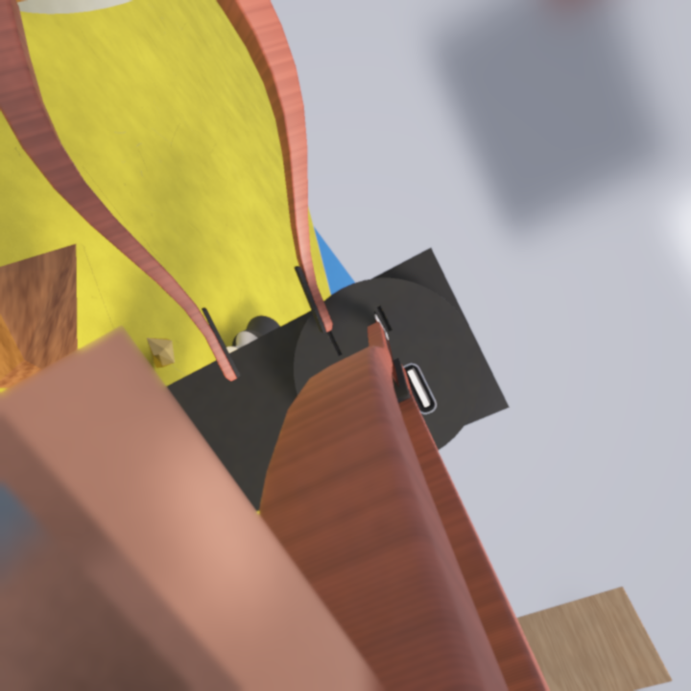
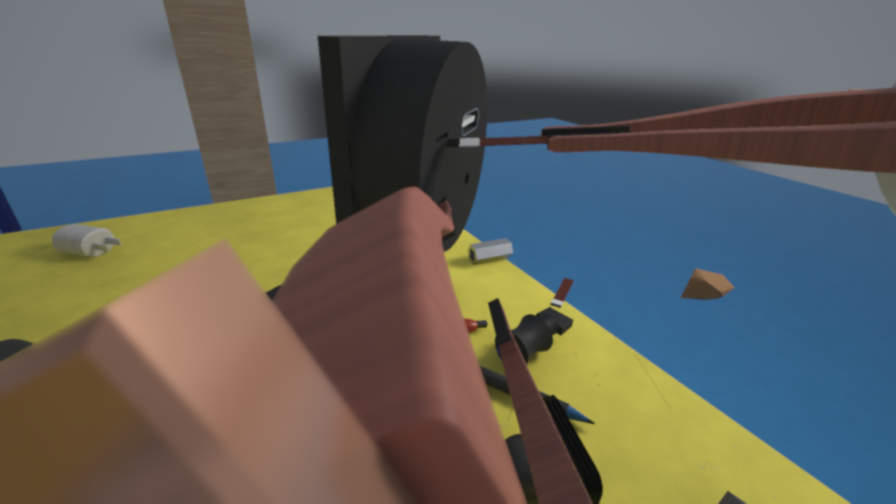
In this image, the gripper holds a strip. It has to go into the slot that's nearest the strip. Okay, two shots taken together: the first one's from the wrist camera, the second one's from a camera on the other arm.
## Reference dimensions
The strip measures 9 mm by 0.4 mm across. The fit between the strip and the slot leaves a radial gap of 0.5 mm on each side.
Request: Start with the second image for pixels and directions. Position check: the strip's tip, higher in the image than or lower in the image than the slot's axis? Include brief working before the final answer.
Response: Tip at (447, 143), slot at (442, 138)
Gap along the axis ≈ 1.5 mm
Pushed straight in, it lands at (442, 142)
Its miss has a component of 4.5 px toward the bottom of the picture
Scale that way ≈ 3.35 px/mm
Offset = 4.5 / 3.35 = 1.3 mm
Answer: lower
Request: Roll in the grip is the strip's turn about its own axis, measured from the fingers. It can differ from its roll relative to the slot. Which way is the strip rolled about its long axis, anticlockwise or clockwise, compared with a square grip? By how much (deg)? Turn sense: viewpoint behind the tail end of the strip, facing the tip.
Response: 2° anticlockwise
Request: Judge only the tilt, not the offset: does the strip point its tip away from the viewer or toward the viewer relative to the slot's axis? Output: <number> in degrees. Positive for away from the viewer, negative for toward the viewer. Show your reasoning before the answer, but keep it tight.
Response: If it were straight, the strip would be seen about 71° from end-on
It's seen about 87° from end-on
Its tail end leans 87 - 71 = 16° away from the viewer, so its tip points toward the viewer
Answer: -16
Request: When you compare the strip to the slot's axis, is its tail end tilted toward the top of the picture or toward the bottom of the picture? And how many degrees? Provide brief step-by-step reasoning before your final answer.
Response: Tip at (447, 143)
20 mm back along its center line: (512, 140)
If it were straight, that would be at (510, 151)
The difference has a component of 10.5 px toward the top of the picture
At about 3.46 px/mm, that's 10.5 / 3.46 = 3.0 mm
Its tail end leans asin(3.0 / 20) = 9° that way, so its tip points toward the bottom of the picture
Answer: 9° up
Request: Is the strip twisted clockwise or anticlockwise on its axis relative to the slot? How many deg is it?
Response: 2° anticlockwise
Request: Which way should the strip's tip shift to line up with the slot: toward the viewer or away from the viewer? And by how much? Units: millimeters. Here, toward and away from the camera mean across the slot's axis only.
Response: 0.8 mm toward
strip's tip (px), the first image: (380, 321)
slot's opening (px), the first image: (383, 318)
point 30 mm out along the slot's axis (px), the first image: (369, 322)
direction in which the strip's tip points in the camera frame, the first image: [0.00, -0.33, 0.95]
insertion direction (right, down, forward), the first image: [0.21, -0.10, 0.97]
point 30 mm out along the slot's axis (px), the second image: (539, 149)
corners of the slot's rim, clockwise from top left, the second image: (436, 139), (447, 132), (447, 137), (436, 144)
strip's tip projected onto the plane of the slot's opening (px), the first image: (380, 321)
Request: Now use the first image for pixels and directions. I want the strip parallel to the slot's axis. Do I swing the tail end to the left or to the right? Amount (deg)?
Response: 12° left
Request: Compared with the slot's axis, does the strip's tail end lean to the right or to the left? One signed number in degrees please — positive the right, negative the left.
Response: 12
